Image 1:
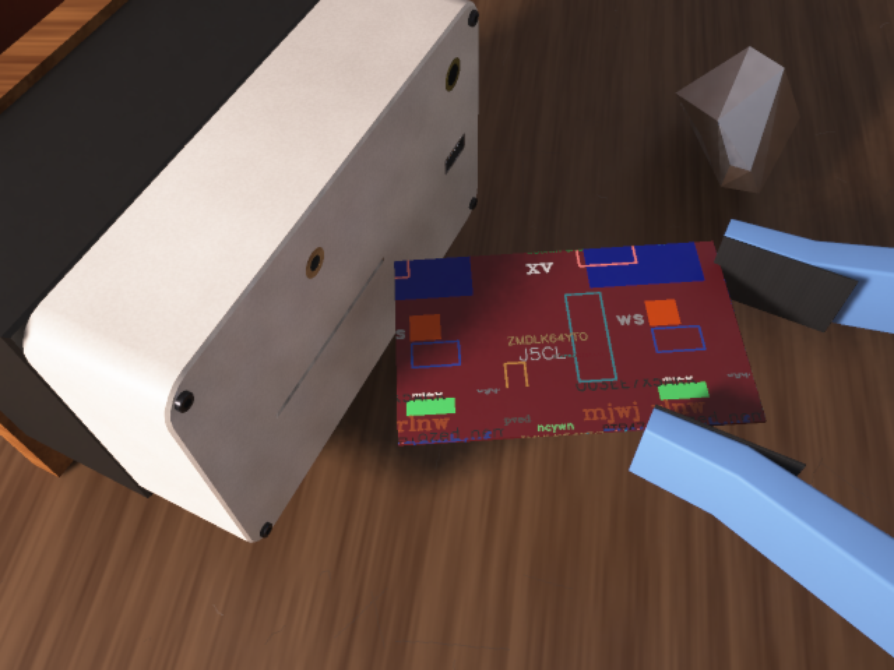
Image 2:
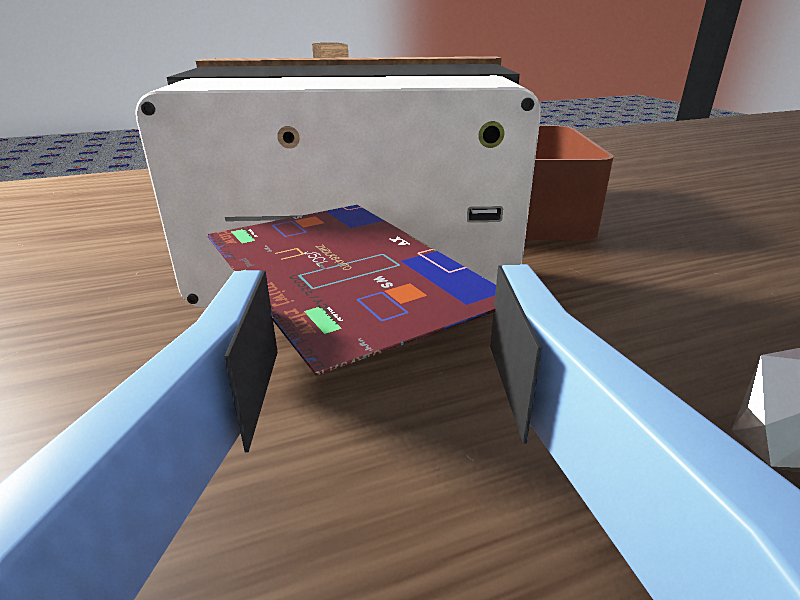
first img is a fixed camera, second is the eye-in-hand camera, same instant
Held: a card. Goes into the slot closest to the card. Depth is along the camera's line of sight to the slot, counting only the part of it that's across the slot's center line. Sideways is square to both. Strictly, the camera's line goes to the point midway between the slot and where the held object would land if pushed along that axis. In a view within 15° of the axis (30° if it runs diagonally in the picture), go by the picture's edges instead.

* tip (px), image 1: (396, 347)
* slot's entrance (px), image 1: (333, 332)
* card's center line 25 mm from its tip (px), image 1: (495, 340)
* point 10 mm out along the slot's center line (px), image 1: (366, 346)
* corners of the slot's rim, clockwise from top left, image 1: (382, 258), (383, 262), (278, 416), (277, 412)
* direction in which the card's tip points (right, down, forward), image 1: [-1.00, 0.06, 0.00]
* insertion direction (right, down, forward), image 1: [-0.89, -0.36, 0.26]
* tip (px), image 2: (287, 219)
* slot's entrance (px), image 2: (297, 217)
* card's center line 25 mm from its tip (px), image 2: (316, 243)
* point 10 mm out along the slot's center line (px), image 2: (293, 227)
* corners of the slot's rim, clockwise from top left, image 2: (226, 216), (367, 214), (367, 218), (226, 221)
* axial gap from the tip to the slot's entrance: 19.5 mm
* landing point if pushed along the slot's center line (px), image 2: (295, 201)
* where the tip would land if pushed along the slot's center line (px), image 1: (329, 319)
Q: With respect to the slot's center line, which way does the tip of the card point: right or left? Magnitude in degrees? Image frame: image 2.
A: 26° left
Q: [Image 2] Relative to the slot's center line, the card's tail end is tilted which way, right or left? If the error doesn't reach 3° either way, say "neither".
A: right
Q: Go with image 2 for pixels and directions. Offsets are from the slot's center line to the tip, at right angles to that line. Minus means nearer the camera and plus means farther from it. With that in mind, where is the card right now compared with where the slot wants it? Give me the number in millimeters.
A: -5.9 mm
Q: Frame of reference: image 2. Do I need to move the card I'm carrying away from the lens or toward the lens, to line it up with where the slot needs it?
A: I need to move it away from the lens.
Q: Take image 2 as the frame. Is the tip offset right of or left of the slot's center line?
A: left
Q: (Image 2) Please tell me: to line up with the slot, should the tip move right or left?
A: right
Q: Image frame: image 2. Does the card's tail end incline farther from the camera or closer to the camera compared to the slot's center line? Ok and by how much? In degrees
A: 15° closer
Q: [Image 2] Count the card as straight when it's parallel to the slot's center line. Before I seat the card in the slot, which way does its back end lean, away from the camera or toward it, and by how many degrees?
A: Toward the camera, by 15 degrees.
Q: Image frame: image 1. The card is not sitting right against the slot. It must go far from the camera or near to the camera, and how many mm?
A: Far from the camera, by 6.0 mm.
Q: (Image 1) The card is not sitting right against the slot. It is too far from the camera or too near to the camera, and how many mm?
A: Too near to the camera, by 6.0 mm.
